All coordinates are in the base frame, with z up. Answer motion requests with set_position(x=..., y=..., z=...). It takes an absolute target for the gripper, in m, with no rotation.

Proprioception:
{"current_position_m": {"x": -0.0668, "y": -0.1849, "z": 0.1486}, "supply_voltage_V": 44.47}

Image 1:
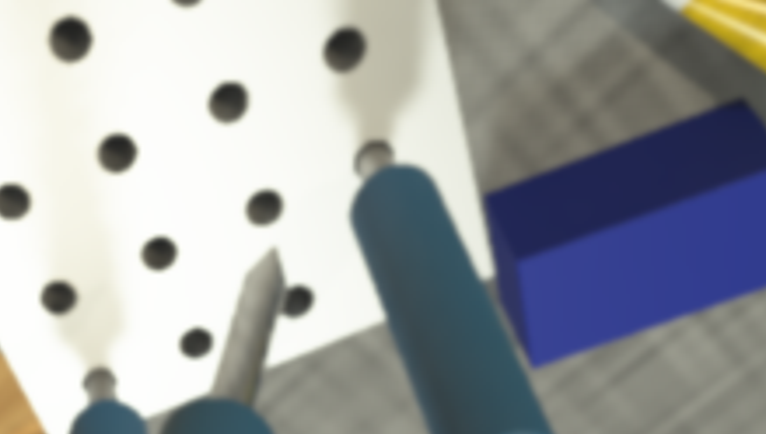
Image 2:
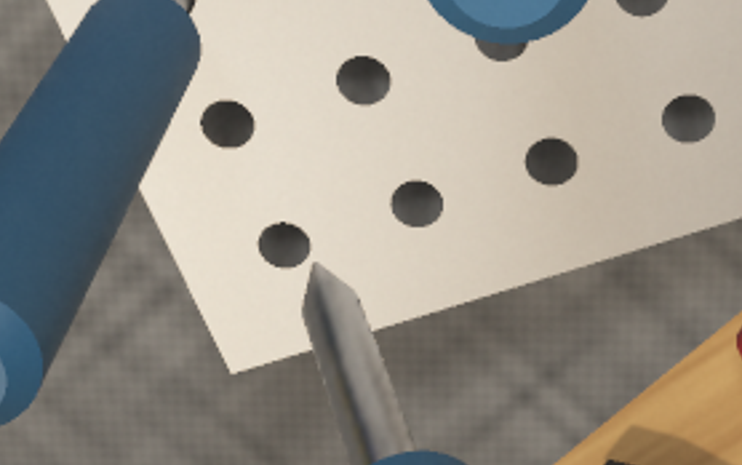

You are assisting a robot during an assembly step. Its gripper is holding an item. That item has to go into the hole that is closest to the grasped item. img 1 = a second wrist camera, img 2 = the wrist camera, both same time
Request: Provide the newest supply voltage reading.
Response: 44.47 V

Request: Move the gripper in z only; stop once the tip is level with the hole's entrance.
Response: set_position(x=-0.0668, y=-0.1849, z=0.1108)
